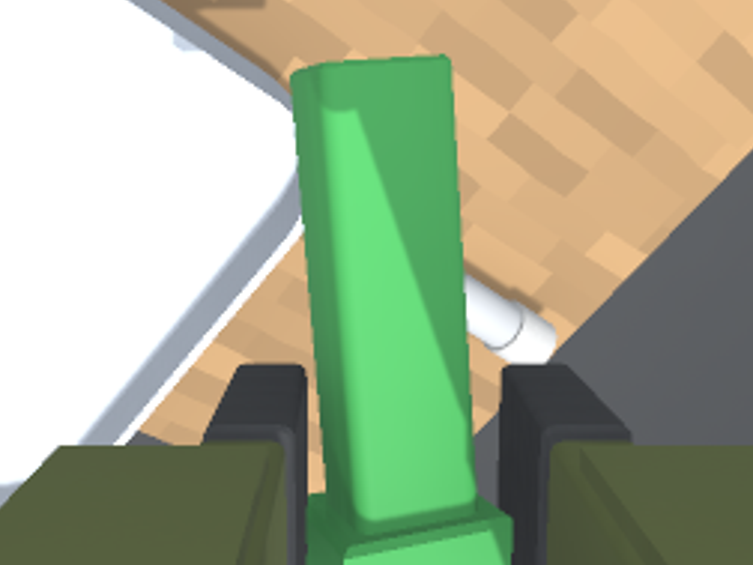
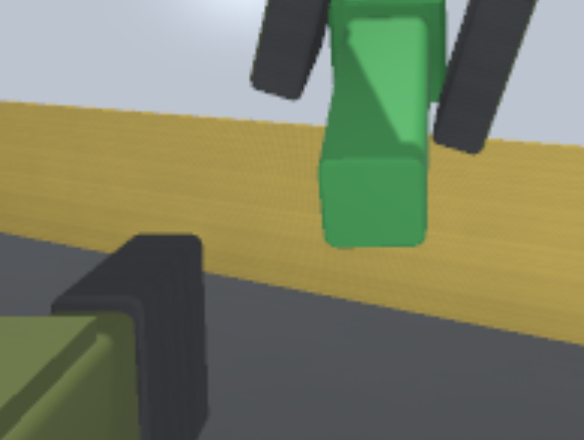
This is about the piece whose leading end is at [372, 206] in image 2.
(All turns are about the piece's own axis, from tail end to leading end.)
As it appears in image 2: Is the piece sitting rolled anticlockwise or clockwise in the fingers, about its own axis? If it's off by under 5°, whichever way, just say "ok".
anticlockwise
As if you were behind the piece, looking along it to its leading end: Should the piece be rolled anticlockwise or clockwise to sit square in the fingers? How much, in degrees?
18° anticlockwise
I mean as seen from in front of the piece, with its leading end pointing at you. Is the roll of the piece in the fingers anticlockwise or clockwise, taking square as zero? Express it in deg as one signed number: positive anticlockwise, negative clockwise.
18
